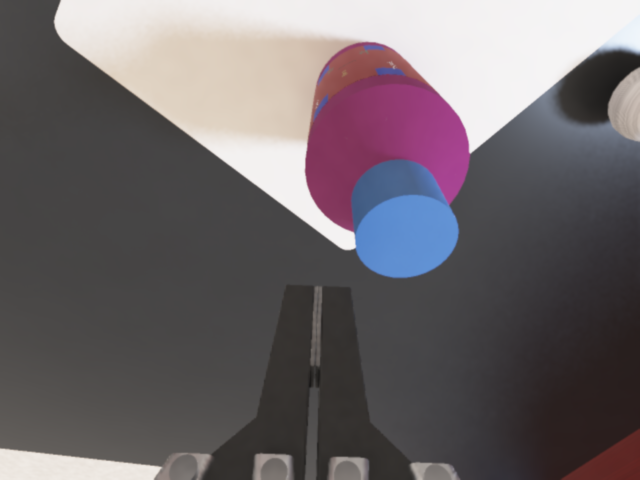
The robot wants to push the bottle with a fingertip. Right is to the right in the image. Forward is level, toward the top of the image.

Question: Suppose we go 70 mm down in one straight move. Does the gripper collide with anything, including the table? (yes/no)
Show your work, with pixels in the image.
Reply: Path of the gripper's tip: (317, 297) to (322, 185)
Height above the table: 154 mm to 84 mm
After 37 mm, a finger hits the bottle at (345, 217).
Answer: yes
